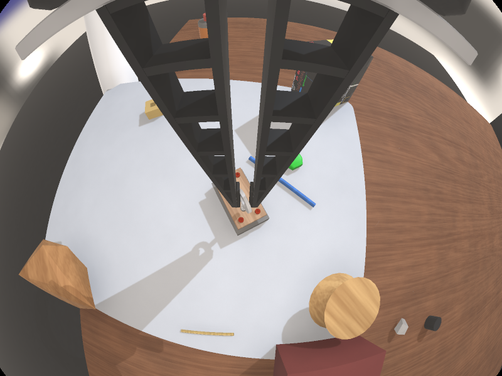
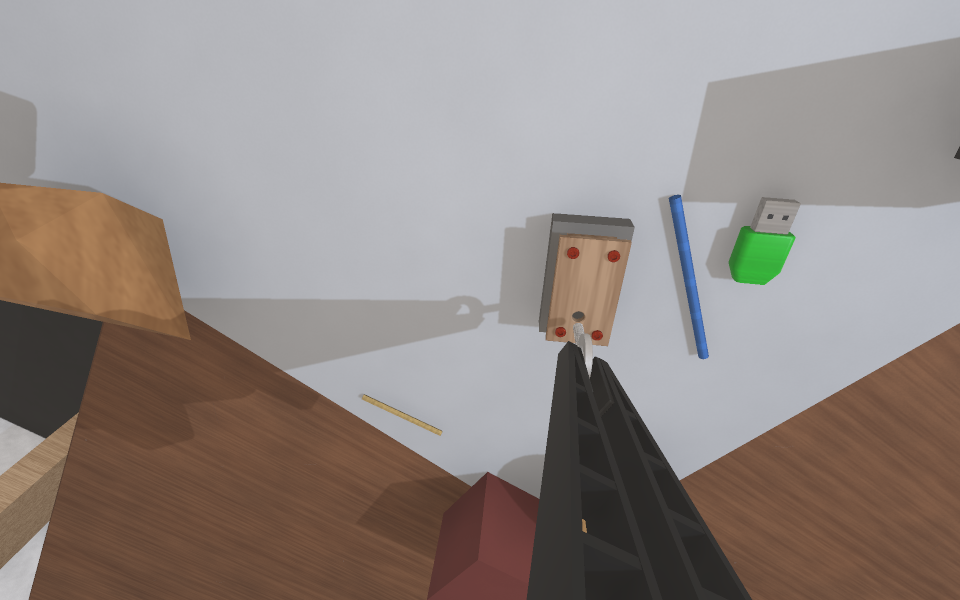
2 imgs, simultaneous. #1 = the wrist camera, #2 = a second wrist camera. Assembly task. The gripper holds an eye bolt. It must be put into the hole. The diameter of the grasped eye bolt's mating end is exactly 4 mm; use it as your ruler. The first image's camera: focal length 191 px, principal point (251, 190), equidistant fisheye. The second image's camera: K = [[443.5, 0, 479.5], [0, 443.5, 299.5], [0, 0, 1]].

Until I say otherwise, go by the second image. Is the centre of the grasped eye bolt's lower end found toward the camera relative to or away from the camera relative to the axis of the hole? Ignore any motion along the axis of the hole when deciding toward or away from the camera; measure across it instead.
Away
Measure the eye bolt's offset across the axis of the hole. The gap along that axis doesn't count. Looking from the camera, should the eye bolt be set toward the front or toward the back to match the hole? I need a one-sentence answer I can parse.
It should be set toward the front.
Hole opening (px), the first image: (243, 208)
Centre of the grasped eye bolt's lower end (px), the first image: (243, 208)
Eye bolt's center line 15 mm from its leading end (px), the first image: (243, 202)
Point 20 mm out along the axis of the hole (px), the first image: (243, 201)
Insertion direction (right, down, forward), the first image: [-0.03, 0.32, 0.95]
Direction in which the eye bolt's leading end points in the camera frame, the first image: [-0.06, 0.32, 0.94]
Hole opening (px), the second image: (578, 317)
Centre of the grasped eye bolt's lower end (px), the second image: (577, 326)
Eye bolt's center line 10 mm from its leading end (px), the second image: (580, 341)
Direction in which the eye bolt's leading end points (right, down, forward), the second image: [0.08, -0.51, 0.86]
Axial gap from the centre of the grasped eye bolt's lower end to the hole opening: 5.5 mm
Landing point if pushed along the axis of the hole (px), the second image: (576, 319)
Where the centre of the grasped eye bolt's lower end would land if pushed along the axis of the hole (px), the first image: (243, 209)
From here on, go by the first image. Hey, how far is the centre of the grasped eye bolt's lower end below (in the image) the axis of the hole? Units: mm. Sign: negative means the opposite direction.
1.1
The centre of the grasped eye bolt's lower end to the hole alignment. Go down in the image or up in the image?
Up
